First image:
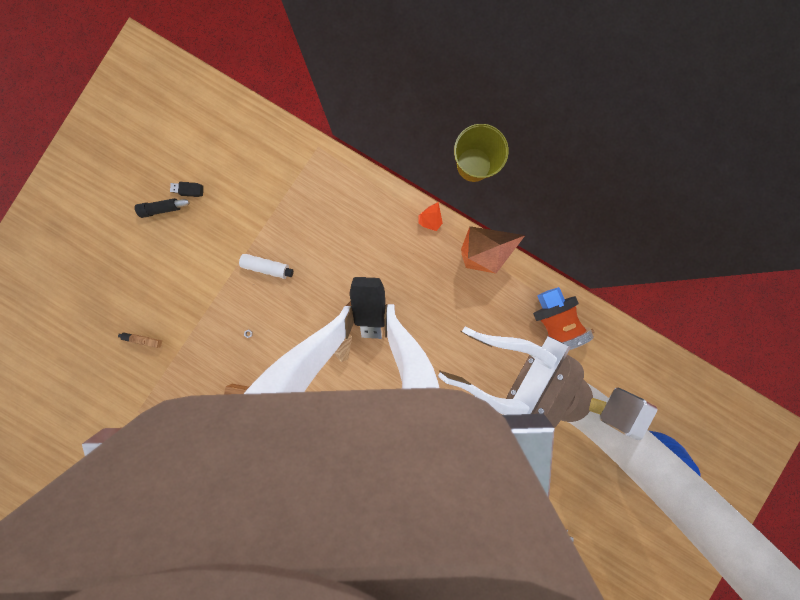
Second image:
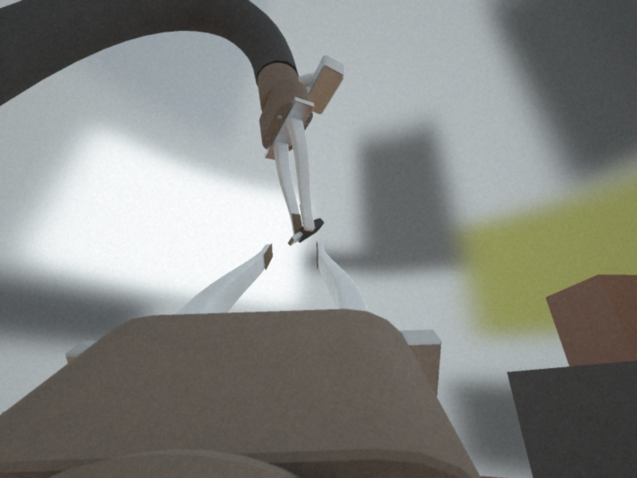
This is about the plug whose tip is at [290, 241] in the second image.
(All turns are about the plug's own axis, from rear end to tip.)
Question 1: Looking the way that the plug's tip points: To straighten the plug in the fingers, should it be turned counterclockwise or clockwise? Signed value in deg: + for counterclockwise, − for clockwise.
8
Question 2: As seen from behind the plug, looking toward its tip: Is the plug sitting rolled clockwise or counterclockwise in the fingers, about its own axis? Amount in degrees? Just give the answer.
Clockwise, 8°
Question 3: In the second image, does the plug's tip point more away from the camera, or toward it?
Toward
